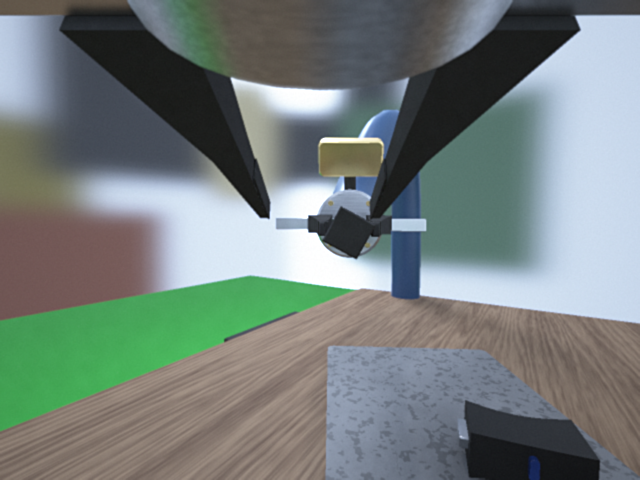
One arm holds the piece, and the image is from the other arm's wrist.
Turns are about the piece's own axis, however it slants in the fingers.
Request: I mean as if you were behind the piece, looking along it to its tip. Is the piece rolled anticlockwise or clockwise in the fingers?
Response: Anticlockwise

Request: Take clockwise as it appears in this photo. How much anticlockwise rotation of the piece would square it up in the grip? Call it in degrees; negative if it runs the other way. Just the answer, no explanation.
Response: 28

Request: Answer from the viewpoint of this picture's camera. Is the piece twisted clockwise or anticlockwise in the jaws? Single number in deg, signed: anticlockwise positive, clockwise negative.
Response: -28

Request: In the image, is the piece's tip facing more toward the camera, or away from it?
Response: Toward
